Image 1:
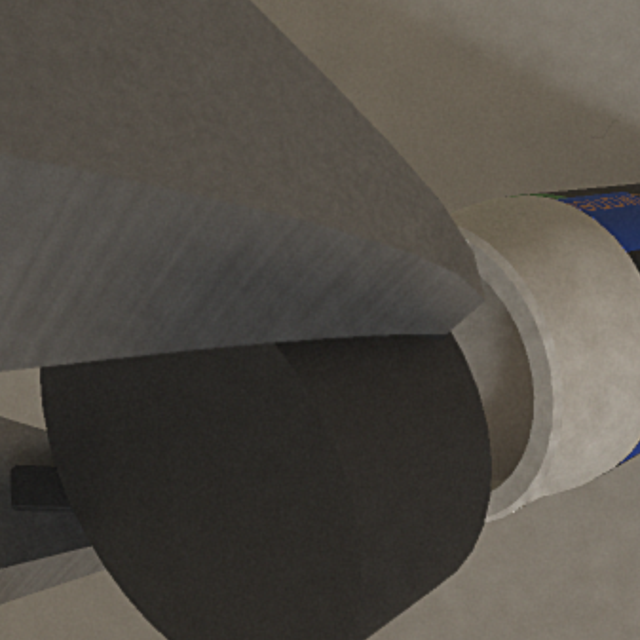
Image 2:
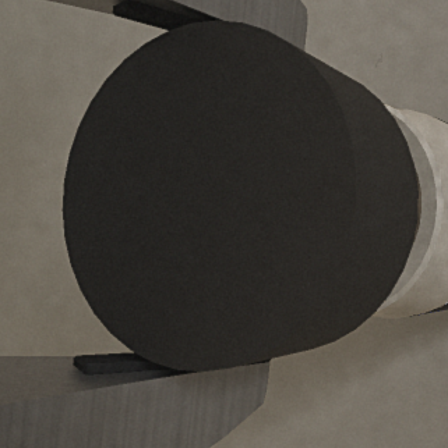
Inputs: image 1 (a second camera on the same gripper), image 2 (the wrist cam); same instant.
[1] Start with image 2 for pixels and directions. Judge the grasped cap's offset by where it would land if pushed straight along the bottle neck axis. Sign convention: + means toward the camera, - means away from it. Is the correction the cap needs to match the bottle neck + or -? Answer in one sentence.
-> The correction is -.

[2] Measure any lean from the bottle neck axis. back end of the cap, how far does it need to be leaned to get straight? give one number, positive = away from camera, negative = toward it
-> +5°

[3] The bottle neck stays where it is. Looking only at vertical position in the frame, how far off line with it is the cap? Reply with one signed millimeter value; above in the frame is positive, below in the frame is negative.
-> -1 mm

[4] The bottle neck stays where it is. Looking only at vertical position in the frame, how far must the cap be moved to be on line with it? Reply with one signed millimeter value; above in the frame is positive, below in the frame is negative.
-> +1 mm

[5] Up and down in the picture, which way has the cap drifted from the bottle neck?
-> Down
